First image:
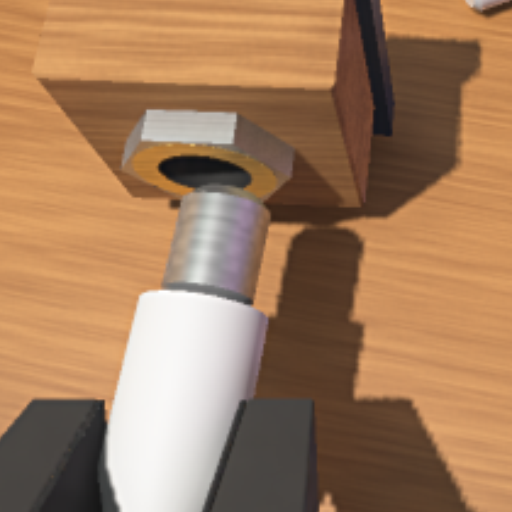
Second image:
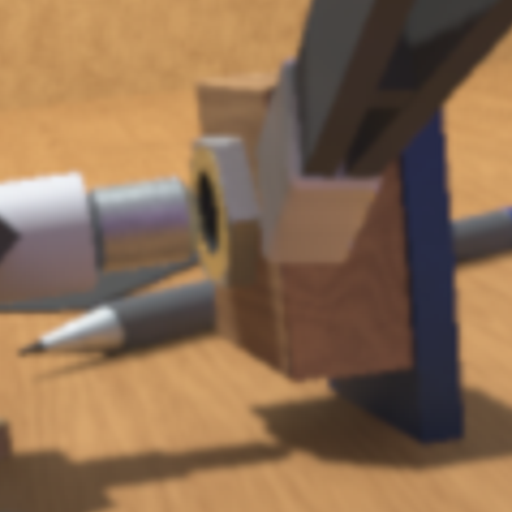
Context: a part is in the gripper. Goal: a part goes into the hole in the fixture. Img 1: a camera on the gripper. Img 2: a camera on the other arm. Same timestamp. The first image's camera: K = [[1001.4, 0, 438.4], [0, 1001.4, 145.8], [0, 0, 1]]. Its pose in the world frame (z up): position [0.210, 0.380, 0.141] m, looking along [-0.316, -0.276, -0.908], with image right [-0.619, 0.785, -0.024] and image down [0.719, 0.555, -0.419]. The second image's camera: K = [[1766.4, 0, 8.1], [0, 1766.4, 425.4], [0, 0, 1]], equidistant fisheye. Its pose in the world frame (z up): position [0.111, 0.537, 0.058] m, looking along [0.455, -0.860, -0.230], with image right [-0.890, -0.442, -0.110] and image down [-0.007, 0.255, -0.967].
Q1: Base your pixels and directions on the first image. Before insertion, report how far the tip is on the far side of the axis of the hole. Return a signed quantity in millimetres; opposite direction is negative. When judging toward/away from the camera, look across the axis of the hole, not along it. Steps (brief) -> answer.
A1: The first image: tip at (229, 196), hole at (205, 173)
The second image: tip at (193, 217), hole at (208, 212)
Let g be the gap along the axis, d the offset away from the first image's camera, and s the offset to the right in the first image
s ≈ 3.2 mm
In the first image it looks 2.2 mm out along the axis: 0.93 g + 0.37 d - 0.01 s = 2.2
In the second image it looks 0.3 mm across the axis (down is positive): 0.92 d + 0.4 s = 0.3
Solving: g = 2.8 mm, d = -1.1 mm
Answer: -1.1
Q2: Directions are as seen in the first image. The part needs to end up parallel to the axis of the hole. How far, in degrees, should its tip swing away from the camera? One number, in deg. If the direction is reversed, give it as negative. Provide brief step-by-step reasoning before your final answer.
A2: Tip at (229, 196)
30 mm back along its center line: (173, 452)
If it were straight, that would be at (189, 453)
The difference has a component of 1.4 px away from the camera
At about 1.14 px/mm, that's 1.4 / 1.14 = 1.2 mm
Its tail end leans asin(1.2 / 30) = 2° that way, so its tip points toward the camera
Answer: 2
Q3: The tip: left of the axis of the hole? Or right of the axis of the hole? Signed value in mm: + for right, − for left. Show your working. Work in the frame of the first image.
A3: Tip at (229, 196), hole at (205, 173)
Gap along the axis ≈ 2.8 mm
Pushed straight in, it lands at (232, 174)
Its miss has a component of 26.9 px right
Scale that way ≈ 8.38 px/mm
Offset = 26.9 / 8.38 = 3.2 mm
Answer: 3.2
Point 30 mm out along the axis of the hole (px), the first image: (163, 425)
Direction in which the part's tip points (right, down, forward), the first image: [0.12, -0.91, 0.39]
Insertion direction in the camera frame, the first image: [0.06, -0.91, 0.42]
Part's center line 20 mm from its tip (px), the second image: (38, 238)
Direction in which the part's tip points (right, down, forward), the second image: [0.99, -0.15, 0.05]
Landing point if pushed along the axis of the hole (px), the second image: (215, 214)
